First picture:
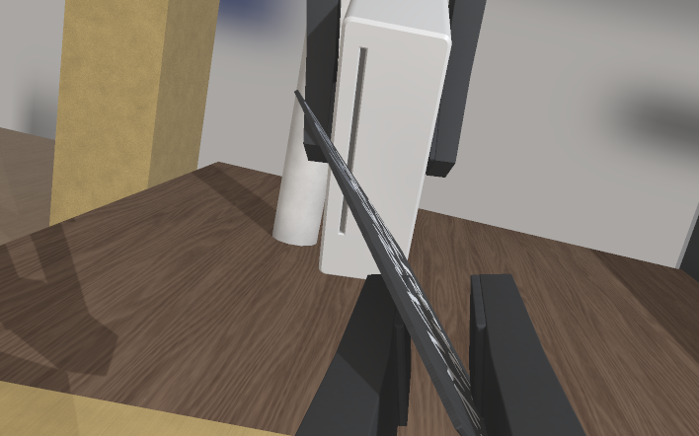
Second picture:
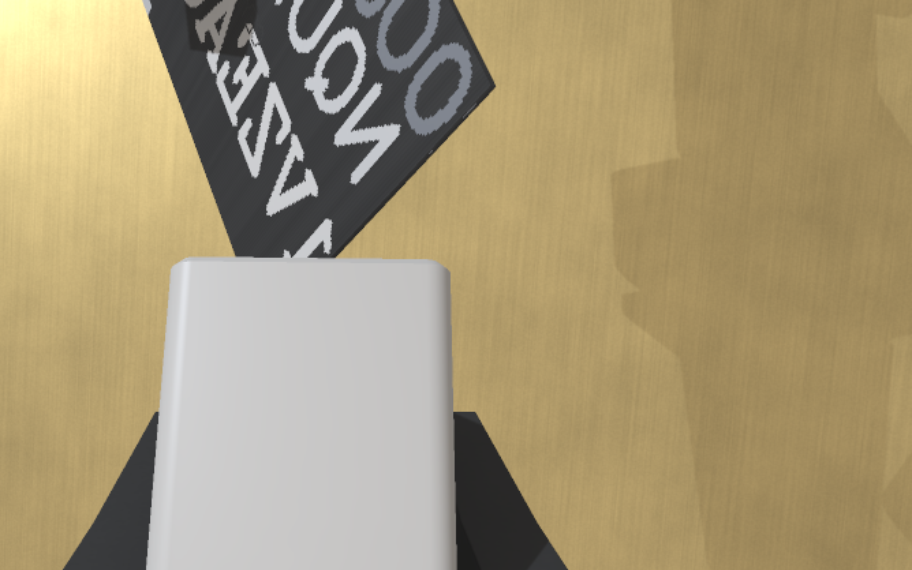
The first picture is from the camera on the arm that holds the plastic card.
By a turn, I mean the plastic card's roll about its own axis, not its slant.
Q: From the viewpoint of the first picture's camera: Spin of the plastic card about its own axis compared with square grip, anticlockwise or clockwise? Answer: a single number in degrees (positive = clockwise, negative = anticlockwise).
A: -22
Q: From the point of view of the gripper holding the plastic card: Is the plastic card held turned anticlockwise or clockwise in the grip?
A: anticlockwise
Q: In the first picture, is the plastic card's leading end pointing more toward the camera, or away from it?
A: away
